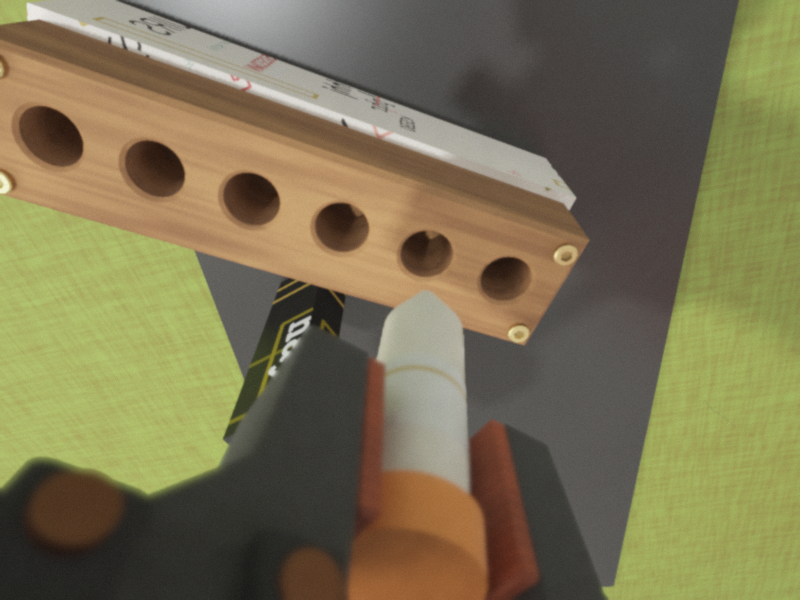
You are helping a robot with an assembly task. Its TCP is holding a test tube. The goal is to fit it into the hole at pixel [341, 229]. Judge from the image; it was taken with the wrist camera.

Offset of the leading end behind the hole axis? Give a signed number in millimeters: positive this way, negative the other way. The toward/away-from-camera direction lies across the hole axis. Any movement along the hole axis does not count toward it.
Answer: -8.0
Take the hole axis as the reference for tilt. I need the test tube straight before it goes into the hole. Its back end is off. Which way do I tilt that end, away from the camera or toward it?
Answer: Away from the camera.
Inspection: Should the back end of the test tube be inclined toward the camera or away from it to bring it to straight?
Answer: The back end should be inclined 3° away from the camera.
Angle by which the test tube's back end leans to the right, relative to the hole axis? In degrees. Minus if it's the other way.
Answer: -5
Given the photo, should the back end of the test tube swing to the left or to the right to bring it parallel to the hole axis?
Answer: Right
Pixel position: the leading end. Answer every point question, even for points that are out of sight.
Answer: (426,298)
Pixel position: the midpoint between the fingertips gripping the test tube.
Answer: (396,435)
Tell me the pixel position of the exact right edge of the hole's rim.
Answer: (369,231)
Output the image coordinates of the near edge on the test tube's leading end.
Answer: (427,290)
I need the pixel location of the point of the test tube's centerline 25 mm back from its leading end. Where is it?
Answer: (419,377)
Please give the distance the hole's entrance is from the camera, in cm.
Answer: 14.4 cm
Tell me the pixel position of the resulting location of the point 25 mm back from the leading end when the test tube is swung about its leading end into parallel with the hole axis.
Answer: (433,384)
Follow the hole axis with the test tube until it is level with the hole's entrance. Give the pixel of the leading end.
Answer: (418,209)
